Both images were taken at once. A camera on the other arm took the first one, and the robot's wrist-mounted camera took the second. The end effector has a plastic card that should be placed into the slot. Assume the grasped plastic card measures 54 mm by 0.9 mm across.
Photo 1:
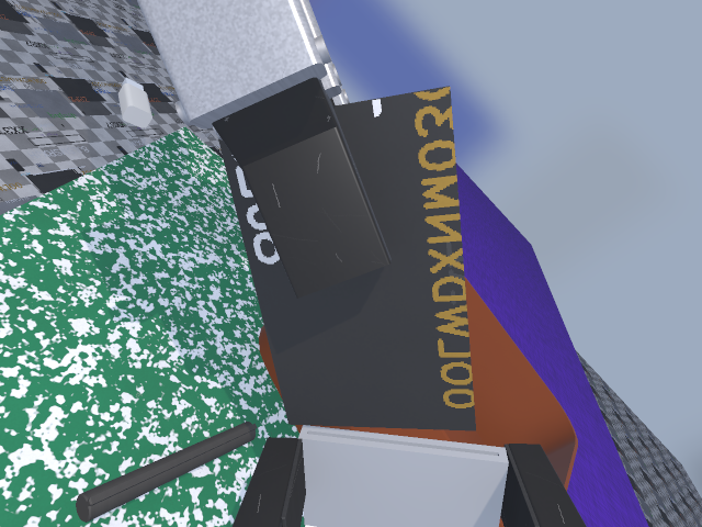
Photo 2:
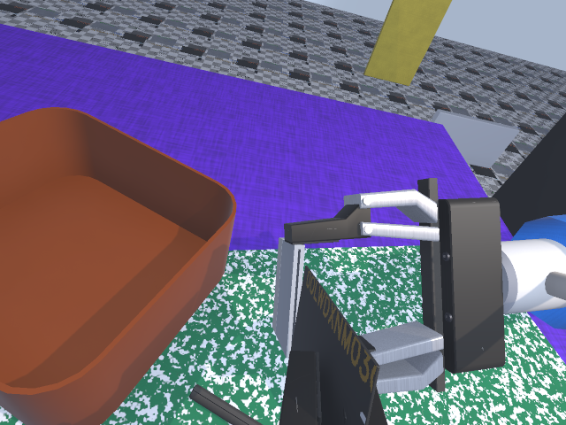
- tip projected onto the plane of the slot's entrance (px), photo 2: (295, 314)
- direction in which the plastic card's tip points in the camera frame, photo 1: [0.15, 0.94, 0.32]
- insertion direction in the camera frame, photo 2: [-0.18, 0.00, 0.98]
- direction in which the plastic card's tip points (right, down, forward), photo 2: [-0.15, -0.15, 0.98]
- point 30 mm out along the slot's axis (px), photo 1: (402, 352)
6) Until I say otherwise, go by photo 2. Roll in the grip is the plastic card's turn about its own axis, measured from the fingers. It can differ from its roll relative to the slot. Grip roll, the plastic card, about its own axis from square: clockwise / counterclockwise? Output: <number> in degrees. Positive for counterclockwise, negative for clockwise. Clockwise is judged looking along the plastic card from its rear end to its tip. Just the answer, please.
-9.2
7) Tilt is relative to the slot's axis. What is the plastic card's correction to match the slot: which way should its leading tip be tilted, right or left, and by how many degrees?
Left, 1.7 degrees
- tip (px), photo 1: (377, 427)
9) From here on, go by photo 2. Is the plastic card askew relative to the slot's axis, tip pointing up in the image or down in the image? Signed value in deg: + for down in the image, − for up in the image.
-8.3
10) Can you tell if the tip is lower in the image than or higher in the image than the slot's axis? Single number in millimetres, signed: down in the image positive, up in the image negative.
6
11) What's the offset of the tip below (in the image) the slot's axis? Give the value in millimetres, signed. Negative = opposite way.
6
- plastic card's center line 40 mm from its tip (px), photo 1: (355, 298)
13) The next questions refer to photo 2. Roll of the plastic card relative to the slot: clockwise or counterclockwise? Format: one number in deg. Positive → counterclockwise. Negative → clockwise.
-3.4
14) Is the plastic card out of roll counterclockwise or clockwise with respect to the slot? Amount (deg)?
clockwise, 3.4 deg
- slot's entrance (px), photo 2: (295, 301)
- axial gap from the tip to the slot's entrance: 5 mm
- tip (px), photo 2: (297, 317)
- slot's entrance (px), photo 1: (399, 442)
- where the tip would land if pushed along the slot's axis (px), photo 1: (377, 440)
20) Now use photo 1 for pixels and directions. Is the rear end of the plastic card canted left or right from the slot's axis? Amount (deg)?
left, 8.3 deg
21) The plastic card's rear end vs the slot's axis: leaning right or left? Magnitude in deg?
left, 8.3 deg
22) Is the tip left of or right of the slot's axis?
left
